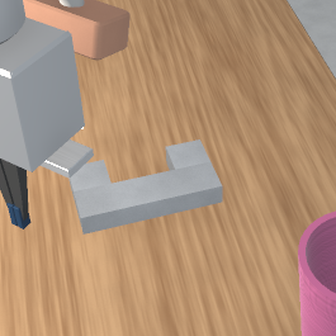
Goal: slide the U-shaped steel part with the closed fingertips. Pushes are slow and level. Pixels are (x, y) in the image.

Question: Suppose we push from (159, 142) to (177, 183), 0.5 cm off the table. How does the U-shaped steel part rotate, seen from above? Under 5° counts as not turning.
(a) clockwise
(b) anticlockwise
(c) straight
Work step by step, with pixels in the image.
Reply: In the image, it goes mostly down.
The center of mass is at (145, 188).
The push's line passes right of the center of mass.
Pushing down, right of the center of mass, turns it clockwise.
Answer: a
